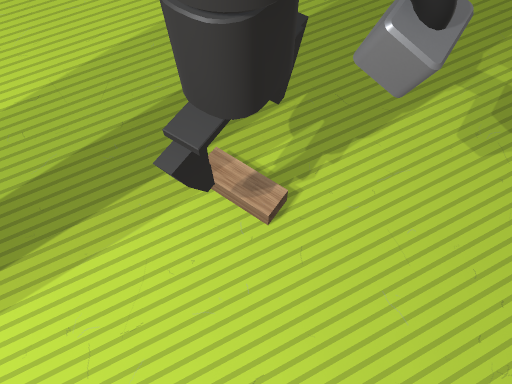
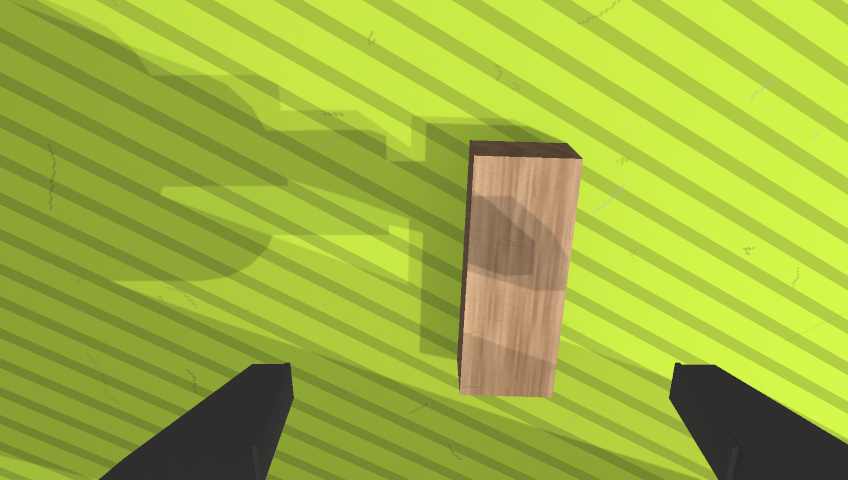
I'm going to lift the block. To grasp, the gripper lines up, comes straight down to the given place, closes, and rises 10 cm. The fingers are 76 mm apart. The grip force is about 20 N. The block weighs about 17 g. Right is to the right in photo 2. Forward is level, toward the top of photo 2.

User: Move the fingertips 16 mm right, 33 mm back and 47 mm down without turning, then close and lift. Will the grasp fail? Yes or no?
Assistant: Yes

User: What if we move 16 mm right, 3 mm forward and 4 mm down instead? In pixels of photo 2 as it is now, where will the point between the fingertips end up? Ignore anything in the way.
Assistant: (557, 354)

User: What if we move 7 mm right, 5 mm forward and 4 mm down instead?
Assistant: (513, 348)

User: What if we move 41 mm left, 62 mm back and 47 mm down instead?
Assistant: (331, 459)

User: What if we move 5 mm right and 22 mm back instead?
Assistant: (501, 466)
